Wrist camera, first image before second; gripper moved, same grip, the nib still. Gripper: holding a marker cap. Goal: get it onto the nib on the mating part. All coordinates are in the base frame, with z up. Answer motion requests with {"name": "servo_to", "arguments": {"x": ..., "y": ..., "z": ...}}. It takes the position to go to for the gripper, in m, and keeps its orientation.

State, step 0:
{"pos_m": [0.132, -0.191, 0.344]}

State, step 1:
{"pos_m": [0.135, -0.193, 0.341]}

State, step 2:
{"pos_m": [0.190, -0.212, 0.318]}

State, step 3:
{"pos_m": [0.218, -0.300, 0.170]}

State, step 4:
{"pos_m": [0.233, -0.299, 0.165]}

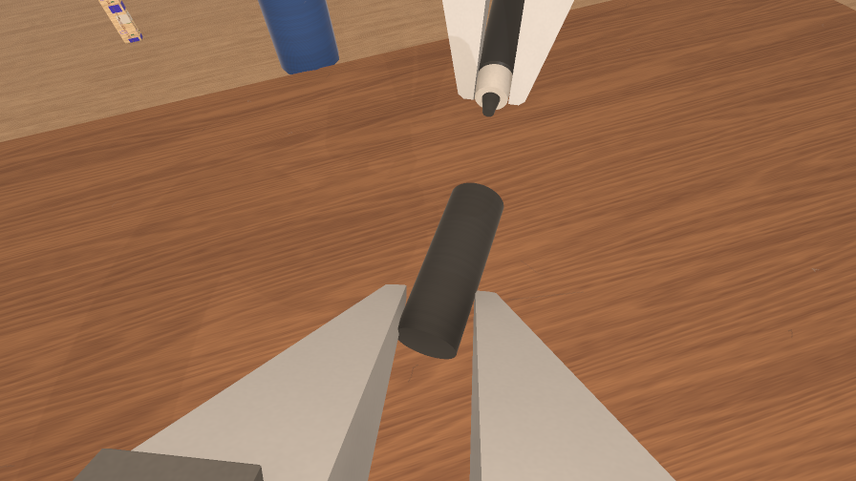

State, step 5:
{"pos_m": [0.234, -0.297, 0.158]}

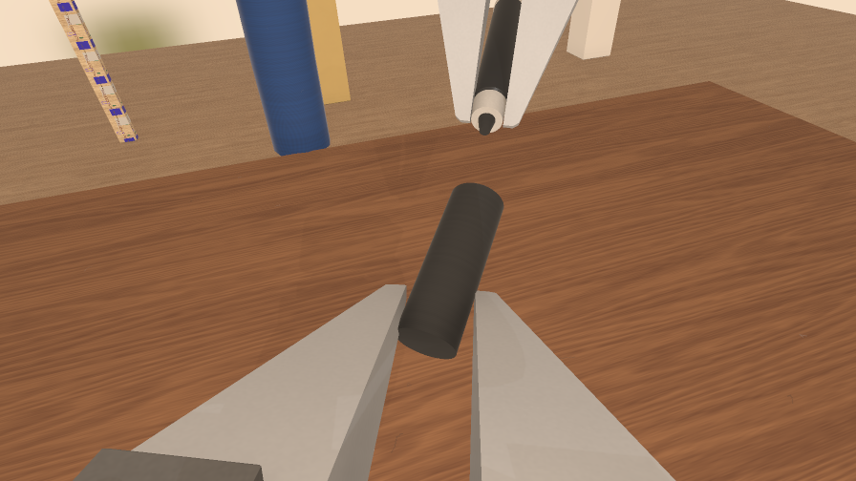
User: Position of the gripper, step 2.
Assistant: [0.190, -0.212, 0.318]
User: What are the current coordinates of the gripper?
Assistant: [0.234, -0.297, 0.158]
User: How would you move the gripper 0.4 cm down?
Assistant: {"name": "servo_to", "arguments": {"x": 0.234, "y": -0.297, "z": 0.154}}
